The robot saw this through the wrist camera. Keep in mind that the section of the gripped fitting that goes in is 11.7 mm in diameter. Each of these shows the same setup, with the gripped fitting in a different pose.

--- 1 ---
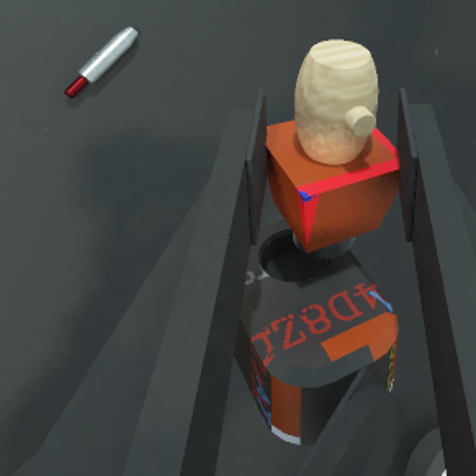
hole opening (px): [295, 253]
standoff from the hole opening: 3.1 mm

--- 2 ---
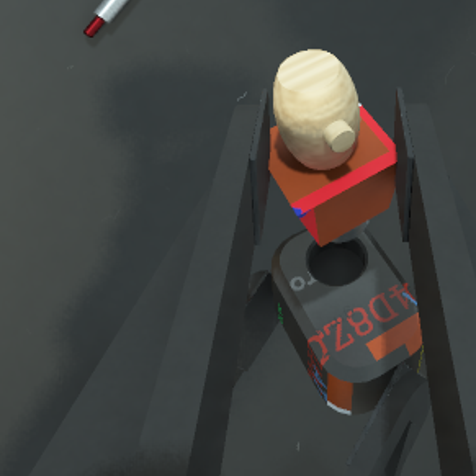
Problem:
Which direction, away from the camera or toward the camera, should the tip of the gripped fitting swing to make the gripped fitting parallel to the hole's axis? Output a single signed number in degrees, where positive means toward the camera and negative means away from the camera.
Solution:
1.3
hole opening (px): [337, 257]
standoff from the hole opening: 20.8 mm

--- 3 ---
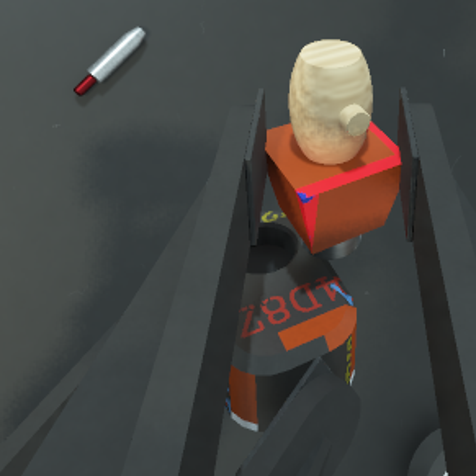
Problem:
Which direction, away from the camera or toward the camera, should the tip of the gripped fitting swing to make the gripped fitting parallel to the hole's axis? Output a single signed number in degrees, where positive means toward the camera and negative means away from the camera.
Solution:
0.0
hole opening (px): [262, 246]
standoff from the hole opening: 4.6 mm

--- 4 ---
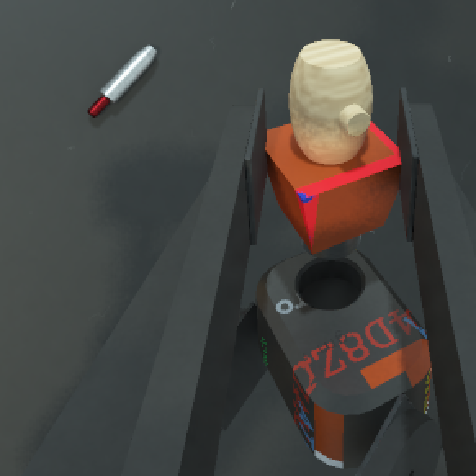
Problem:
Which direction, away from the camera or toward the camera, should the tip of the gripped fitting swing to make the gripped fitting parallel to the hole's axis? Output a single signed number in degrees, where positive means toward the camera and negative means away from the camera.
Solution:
0.0
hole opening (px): [330, 281]
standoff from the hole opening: 11.2 mm

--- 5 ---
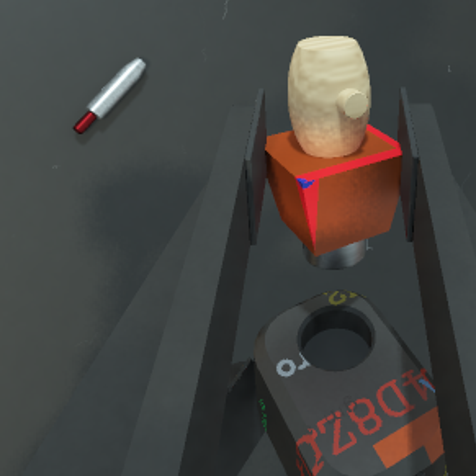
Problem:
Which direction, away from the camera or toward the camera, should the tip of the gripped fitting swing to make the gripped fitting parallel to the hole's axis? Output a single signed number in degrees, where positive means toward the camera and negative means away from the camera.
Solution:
-11.6
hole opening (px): [336, 336]
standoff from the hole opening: 11.1 mm

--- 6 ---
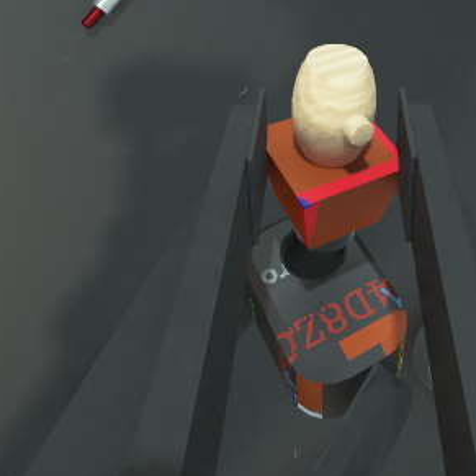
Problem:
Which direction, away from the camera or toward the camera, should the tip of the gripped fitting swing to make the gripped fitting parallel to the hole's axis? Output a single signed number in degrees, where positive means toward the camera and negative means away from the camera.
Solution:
-4.8
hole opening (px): [313, 250]
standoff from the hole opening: 11.8 mm

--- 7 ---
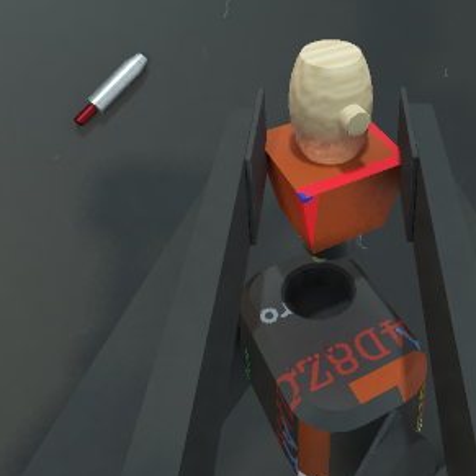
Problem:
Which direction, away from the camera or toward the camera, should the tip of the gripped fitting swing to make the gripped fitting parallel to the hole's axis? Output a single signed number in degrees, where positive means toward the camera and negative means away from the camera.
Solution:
1.7
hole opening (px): [318, 289]
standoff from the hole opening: 6.8 mm

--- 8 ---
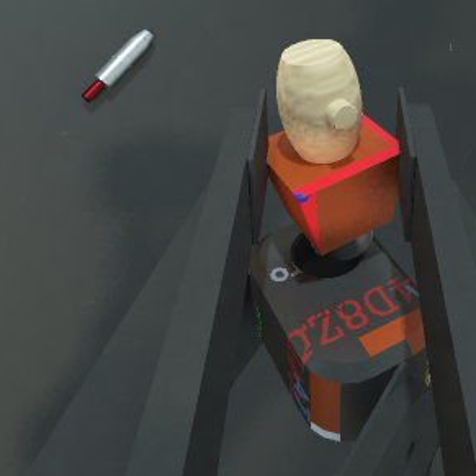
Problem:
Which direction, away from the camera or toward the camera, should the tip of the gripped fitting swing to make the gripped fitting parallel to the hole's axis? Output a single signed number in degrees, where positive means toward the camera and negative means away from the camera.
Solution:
-2.3
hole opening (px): [327, 249]
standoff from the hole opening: 1.7 mm
